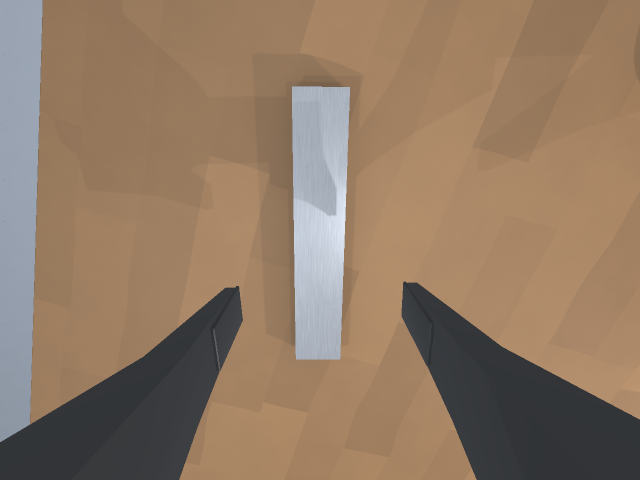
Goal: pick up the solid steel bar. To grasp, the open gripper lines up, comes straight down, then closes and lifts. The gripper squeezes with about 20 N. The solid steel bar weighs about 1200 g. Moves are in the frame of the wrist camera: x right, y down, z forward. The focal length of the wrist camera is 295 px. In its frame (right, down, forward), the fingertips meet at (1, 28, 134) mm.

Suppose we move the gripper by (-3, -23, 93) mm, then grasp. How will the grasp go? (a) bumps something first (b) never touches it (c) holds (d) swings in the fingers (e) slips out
b

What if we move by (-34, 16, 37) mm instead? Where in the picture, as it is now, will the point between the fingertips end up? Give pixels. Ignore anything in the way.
(262, 315)

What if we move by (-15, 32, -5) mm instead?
(286, 377)
